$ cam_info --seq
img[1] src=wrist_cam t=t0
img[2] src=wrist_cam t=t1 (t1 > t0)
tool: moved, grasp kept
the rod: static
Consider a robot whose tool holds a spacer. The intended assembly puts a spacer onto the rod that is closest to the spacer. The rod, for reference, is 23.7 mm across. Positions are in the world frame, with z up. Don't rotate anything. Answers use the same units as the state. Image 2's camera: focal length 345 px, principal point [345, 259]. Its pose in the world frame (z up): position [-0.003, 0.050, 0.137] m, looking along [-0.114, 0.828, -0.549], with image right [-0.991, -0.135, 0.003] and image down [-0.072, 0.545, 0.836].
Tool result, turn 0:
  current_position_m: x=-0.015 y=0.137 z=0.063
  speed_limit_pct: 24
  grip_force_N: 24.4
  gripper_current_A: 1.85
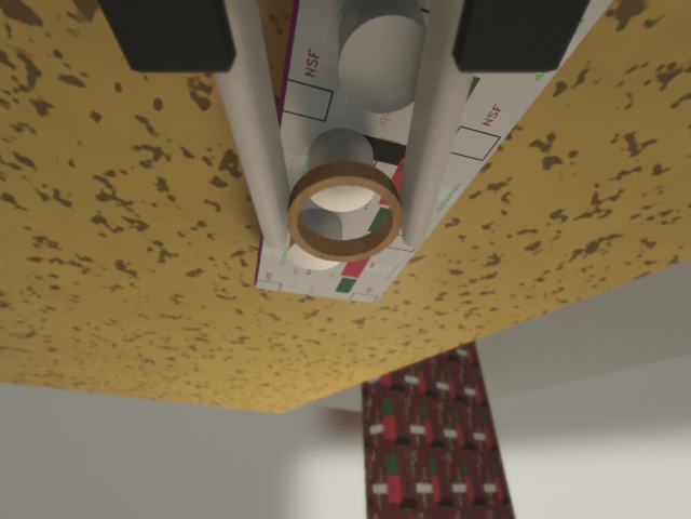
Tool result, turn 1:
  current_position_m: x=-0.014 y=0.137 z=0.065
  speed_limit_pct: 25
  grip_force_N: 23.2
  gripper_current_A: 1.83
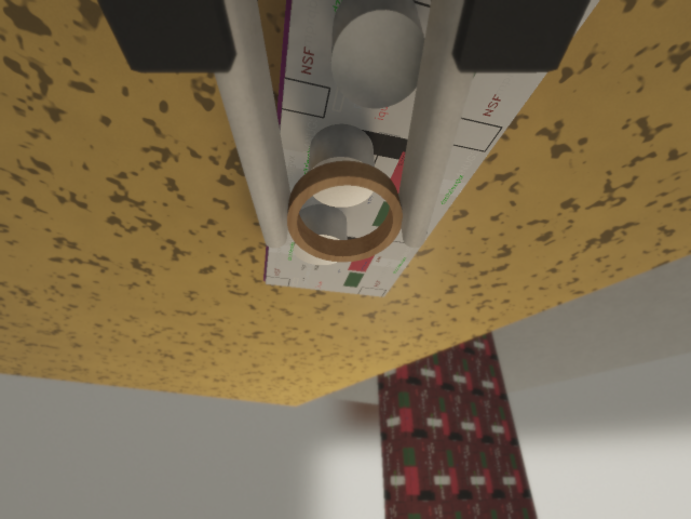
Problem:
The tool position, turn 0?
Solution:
x=-0.015 y=0.137 z=0.063
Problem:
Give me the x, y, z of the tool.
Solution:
x=-0.014 y=0.137 z=0.065
